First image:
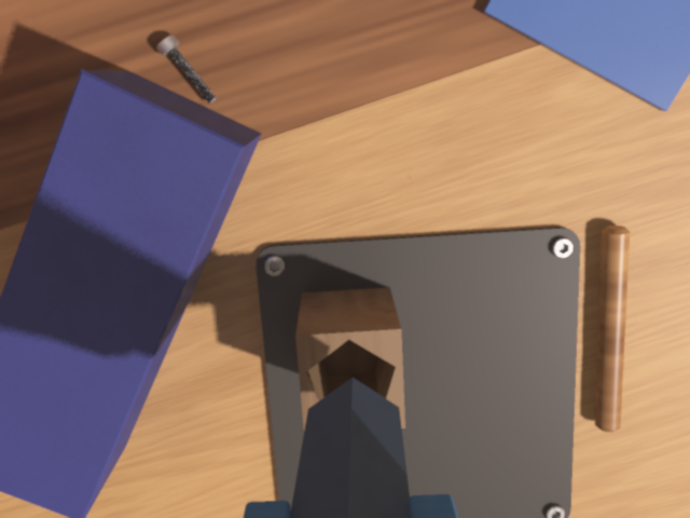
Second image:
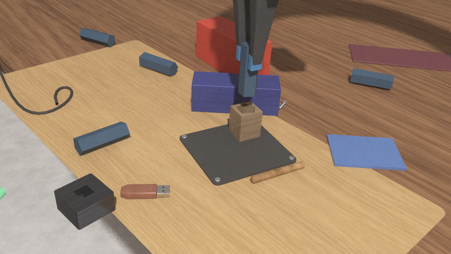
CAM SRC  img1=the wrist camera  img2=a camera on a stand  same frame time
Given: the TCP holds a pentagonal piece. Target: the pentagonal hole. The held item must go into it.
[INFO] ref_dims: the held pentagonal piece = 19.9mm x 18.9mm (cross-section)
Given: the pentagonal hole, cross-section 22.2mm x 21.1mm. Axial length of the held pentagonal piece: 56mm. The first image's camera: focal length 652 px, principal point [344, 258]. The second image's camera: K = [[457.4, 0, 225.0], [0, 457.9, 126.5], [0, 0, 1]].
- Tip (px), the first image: [353, 421]
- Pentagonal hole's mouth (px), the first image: [351, 382]
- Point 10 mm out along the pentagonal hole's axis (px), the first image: [352, 402]
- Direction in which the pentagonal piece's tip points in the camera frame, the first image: [0.03, -0.25, 0.97]
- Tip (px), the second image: [247, 93]
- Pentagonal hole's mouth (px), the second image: [246, 108]
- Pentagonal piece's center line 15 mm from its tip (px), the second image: [248, 80]
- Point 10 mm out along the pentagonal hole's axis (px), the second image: [247, 100]
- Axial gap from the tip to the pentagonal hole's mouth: 19 mm
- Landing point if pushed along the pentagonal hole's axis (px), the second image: [246, 108]
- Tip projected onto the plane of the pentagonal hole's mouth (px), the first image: [351, 382]
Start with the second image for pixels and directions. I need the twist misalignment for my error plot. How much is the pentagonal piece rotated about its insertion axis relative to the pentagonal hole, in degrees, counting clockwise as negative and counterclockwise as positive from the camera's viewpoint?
-1.6°
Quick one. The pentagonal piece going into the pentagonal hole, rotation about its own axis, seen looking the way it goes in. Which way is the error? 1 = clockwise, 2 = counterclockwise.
1
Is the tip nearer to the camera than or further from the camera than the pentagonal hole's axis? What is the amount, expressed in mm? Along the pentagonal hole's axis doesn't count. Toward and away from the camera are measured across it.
0 mm
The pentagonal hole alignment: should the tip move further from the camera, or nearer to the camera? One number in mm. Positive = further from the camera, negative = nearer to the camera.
0
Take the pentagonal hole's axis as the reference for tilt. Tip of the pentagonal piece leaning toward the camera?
Yes
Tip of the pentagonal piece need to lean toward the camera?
No
